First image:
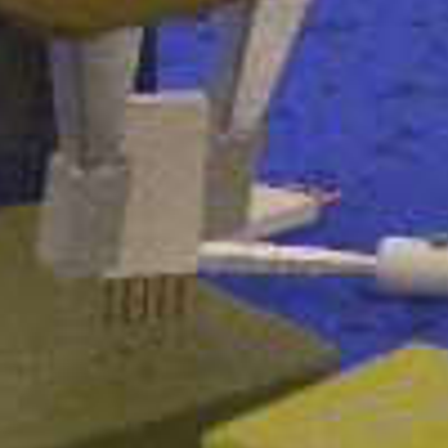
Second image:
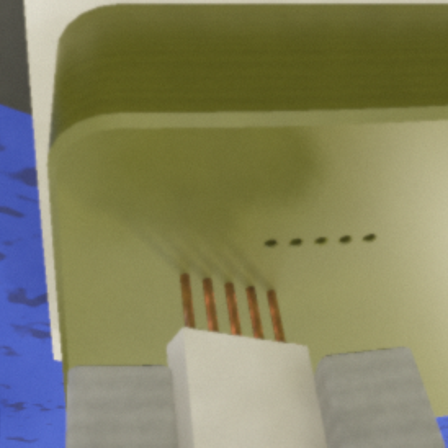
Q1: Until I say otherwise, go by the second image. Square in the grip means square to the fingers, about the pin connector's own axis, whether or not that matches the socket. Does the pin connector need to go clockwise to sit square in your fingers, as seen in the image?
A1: No

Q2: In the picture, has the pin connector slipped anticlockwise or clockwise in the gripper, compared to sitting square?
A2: clockwise

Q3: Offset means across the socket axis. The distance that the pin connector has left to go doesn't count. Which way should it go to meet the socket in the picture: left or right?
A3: Right

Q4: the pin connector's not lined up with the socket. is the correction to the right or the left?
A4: to the right

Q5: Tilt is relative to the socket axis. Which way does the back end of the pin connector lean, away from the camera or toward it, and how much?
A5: Toward the camera, 2 degrees.

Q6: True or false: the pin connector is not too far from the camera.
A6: False

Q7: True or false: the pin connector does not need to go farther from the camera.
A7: True

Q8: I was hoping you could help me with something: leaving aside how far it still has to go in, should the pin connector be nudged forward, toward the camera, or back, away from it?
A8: forward

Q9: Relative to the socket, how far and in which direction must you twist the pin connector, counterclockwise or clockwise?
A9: Twist it 21° counterclockwise.

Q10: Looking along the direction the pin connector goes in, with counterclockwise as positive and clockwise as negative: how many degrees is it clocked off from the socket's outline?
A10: -21°

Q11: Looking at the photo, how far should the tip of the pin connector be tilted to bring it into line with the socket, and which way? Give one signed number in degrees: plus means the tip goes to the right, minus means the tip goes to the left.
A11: 2°
